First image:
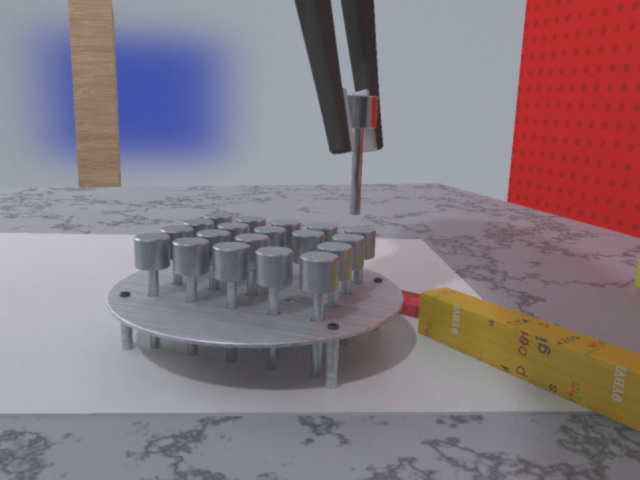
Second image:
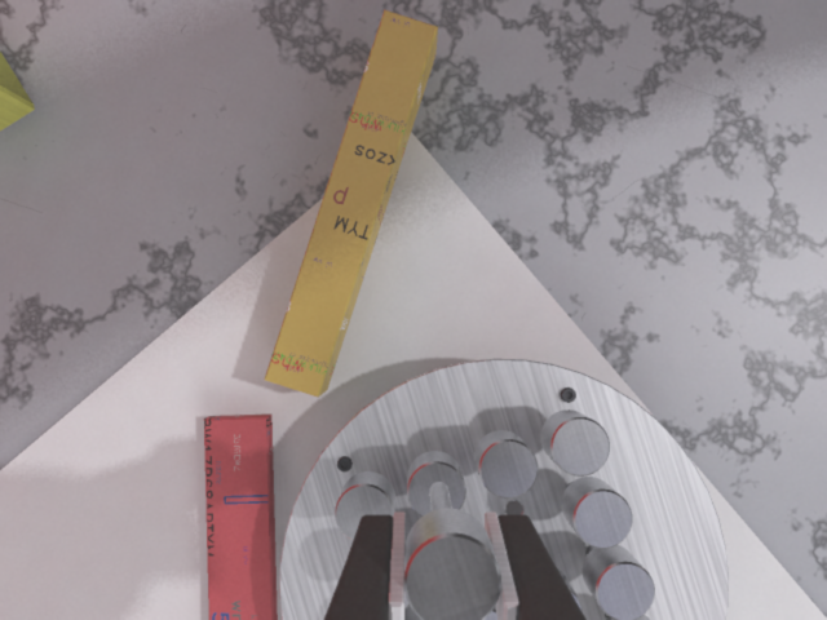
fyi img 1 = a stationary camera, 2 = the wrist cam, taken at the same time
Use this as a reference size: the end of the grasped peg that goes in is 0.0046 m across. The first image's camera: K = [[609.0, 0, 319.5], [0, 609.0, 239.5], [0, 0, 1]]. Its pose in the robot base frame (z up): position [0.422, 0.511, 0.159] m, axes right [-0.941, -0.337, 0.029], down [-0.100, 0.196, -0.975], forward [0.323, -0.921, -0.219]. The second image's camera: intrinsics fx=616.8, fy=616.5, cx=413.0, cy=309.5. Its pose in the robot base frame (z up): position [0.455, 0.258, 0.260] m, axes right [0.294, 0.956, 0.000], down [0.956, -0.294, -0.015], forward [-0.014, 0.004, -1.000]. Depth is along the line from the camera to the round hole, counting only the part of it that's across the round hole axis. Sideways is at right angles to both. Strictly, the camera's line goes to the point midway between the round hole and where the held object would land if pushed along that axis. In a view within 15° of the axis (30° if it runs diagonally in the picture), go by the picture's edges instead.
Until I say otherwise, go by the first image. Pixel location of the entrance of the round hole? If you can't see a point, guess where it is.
(291, 299)
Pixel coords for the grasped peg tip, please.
(354, 214)
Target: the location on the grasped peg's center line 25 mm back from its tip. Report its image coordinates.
(357, 158)
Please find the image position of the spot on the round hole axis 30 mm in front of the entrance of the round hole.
(292, 234)
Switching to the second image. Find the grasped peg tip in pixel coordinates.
(439, 491)
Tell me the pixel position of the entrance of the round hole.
(514, 509)
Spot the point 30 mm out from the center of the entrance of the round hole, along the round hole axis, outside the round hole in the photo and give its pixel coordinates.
(533, 546)
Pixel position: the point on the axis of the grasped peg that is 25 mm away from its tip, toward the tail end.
(444, 525)
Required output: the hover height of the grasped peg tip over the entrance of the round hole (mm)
38
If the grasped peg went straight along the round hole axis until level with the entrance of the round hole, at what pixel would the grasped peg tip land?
(433, 456)
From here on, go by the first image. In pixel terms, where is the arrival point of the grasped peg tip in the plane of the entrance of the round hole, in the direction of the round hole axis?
(351, 294)
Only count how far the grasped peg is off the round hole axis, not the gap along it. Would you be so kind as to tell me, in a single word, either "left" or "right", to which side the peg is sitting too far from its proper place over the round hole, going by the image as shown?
right
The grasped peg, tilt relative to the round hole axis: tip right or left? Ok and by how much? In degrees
0°
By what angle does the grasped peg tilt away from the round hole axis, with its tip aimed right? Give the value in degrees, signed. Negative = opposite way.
0
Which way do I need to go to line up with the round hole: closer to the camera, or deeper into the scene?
Closer to the camera.
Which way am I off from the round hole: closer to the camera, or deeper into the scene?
Deeper into the scene.
